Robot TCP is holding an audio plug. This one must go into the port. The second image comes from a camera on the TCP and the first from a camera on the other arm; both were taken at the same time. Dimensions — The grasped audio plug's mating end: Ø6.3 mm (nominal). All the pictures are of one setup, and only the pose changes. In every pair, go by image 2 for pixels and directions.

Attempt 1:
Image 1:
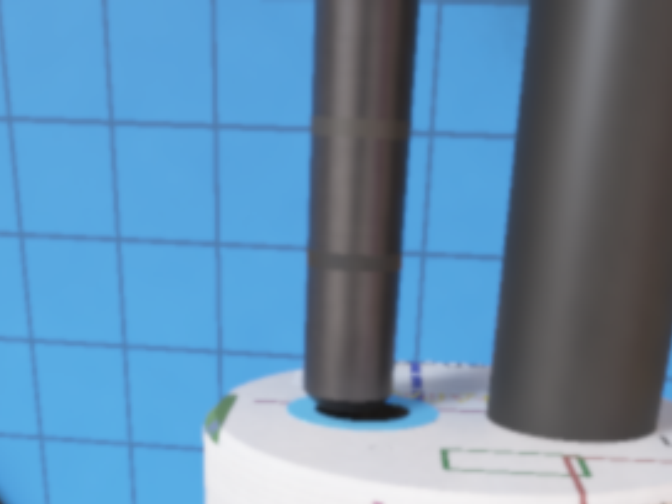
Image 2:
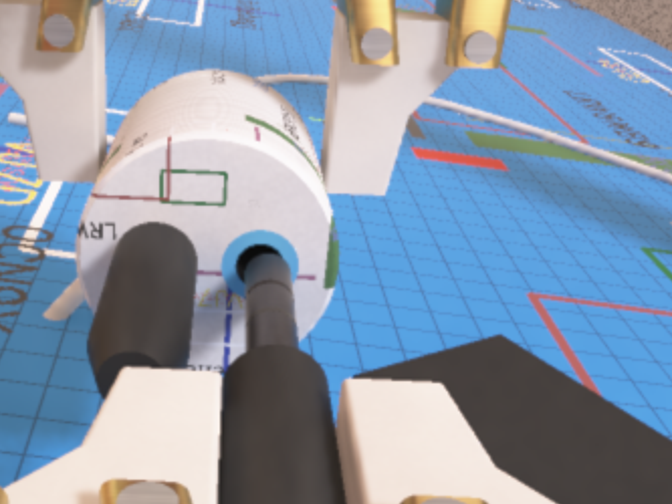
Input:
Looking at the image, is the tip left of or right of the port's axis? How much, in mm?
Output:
1.0 mm right
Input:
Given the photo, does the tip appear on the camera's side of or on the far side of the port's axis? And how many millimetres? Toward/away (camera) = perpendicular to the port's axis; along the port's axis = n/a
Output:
0.8 mm to the far side
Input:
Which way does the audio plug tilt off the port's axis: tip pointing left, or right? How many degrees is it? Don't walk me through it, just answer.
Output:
1 deg right
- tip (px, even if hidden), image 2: (267, 271)
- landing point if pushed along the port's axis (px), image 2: (267, 271)

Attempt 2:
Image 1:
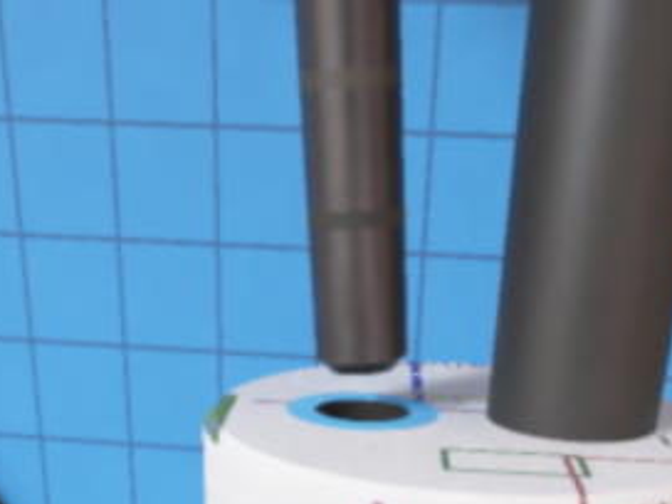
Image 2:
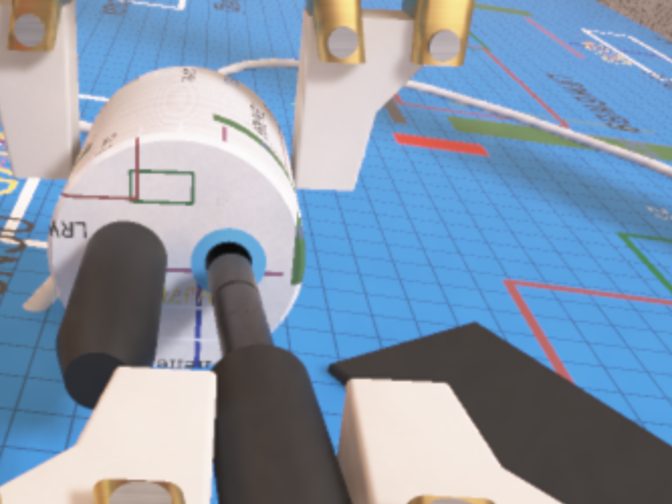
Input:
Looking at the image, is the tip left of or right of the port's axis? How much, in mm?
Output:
0.1 mm right
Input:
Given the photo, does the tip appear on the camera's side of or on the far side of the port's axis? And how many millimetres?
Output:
0.0 mm
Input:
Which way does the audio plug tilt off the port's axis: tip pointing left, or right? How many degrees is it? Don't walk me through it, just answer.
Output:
5 deg left
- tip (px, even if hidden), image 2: (229, 271)
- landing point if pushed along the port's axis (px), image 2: (229, 263)

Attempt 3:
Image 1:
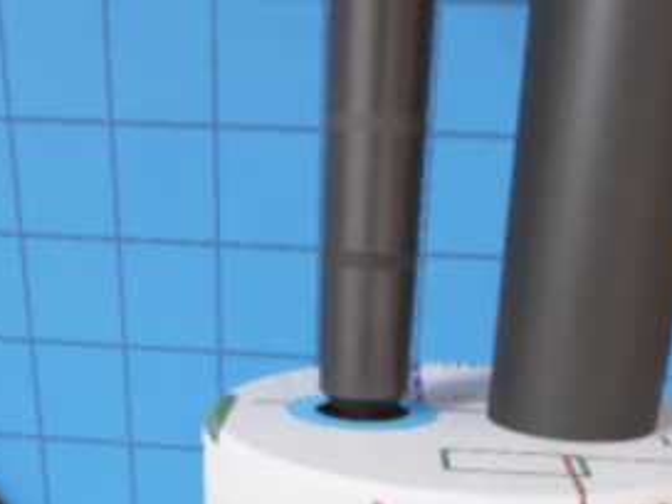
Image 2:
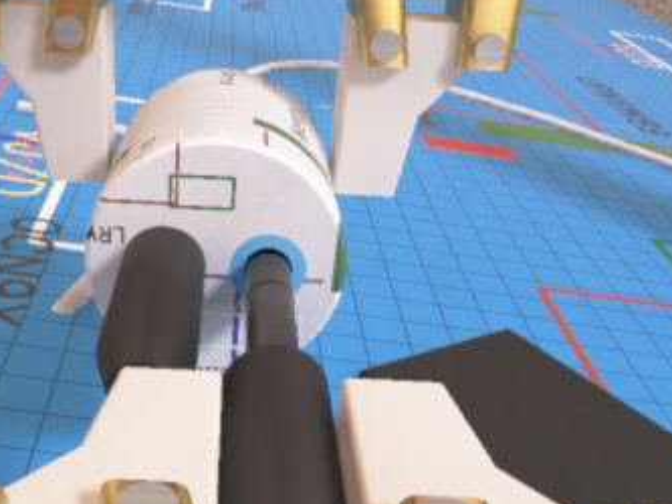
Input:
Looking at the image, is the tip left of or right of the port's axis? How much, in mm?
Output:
0.0 mm
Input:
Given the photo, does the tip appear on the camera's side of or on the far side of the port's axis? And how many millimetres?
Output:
0.0 mm
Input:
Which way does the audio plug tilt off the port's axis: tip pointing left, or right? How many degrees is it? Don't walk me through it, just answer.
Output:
0 deg
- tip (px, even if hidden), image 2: (267, 271)
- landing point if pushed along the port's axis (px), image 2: (267, 270)
